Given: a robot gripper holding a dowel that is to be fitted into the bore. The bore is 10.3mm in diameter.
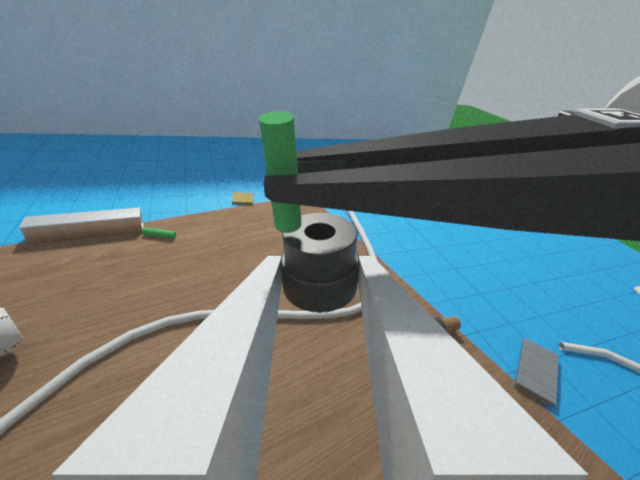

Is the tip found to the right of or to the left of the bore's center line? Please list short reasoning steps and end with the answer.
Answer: Tip at [288, 224], bore at [319, 231]
Gap along the axis ≈ 3.8 mm
Pushed straight in, it lands at [289, 234]
Its miss has a component of 31.0 px to the left
Scale that way ≈ 3.14 px/mm
Offset = 31.0 / 3.14 = 9.9 mm
Final answer: left
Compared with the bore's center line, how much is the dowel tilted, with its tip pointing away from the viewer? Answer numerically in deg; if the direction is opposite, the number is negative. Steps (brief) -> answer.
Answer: Tip at [288, 224]
30 mm back along its center line: [277, 129]
If it were straight, that would be at [281, 124]
The difference has a component of 3.4 px toward the viewer
At about 1.17 px/mm, that's 3.4 / 1.17 = 2.9 mm
Its rear end leans asin(2.9 / 30) = 6° that way, so its tip points away from the viewer
Final answer: 6
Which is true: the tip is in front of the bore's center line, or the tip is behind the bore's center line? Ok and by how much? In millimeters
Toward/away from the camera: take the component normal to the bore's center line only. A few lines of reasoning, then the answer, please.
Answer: Tip at [288, 224], bore at [319, 231]
Gap along the axis ≈ 3.8 mm
Pushed straight in, it lands at [289, 234]
Its miss has a component of 2.2 px toward the viewer
Scale that way ≈ 1.77 px/mm
Offset = 2.2 / 1.77 = 1.2 mm
Final answer: in front, 1.2 mm
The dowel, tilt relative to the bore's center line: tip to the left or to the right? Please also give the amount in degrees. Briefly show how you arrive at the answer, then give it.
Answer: Tip at [288, 224]
30 mm back along its center line: [277, 129]
If it were straight, that would be at [281, 124]
The difference has a component of 3.0 px to the left
At about 4.01 px/mm, that's 3.0 / 4.01 = 0.7 mm
Its rear end leans asin(0.7 / 30) = 1° that way, so its tip points to the right
Final answer: right, 1°
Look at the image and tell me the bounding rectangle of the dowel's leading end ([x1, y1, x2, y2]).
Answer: [274, 216, 301, 233]
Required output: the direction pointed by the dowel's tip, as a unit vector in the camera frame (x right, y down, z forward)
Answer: [0.02, 0.75, 0.66]
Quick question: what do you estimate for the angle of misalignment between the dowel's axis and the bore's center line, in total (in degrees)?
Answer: 6°
